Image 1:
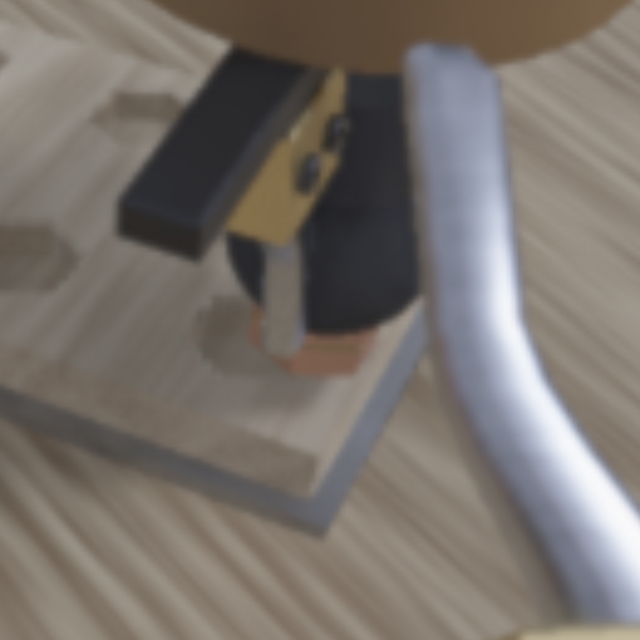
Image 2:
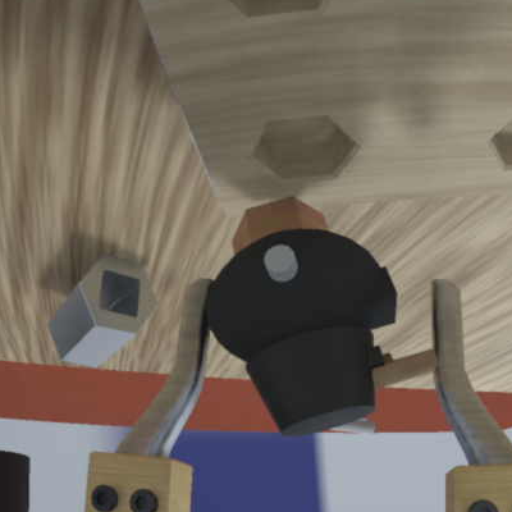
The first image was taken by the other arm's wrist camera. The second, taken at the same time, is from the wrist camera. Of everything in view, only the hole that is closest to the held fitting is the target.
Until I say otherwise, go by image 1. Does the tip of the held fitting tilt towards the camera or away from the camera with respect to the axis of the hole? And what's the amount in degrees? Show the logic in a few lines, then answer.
If it were straight, the held fitting would be seen about 49° from end-on
It's seen about 59° from end-on
Its back end leans 59 - 49 = 10° away from the camera, so its tip points towards the camera
Final answer: Towards, 10 degrees

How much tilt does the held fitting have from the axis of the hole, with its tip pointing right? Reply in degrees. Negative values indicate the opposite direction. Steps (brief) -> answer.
Tip at [311, 345]
30 mm back along its center line: [347, 167]
If it were straight, that would be at [333, 184]
The difference has a component of 12.9 px right
At about 7.05 px/mm, that's 12.9 / 7.05 = 1.8 mm
Its back end leans asin(1.8 / 30) = 3° that way, so its tip points left
Final answer: -3

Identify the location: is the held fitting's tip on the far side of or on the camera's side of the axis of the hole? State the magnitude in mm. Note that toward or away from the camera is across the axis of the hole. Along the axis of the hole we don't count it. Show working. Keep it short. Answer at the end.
Image 1: tip at [311, 345], hole at [251, 334]
Image 2: tip at [276, 224], hole at [303, 152]
Let g be the gap along the axis, d the offset away from image 1's camera, and s the offset to the right in image 1
s ≈ 9.5 mm
In image 1 it looks -0.7 mm out along the axis: 0.76 g + 0.65 d - 0.02 s = -0.7
In image 2 it looks -6.2 mm across the axis (right is positive): 0.92 d + 0.38 s = -6.2
Solving: g = 8.4 mm, d = -10.7 mm
Final answer: Camera's side, 10.7 mm

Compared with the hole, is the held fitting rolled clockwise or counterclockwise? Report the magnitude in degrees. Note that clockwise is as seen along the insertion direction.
Counterclockwise, 1 degree
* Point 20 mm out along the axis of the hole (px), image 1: [262, 235]
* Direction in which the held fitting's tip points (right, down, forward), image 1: [-0.08, 0.87, 0.48]
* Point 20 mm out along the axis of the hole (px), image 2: [306, 236]
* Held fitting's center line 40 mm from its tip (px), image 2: [324, 406]
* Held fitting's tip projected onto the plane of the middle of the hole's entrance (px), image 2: [276, 192]
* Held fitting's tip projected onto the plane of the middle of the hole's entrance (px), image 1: [305, 387]

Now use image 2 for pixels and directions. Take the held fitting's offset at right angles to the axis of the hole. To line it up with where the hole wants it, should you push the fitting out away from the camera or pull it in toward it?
Pull in

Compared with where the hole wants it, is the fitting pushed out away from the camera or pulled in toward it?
Pushed out
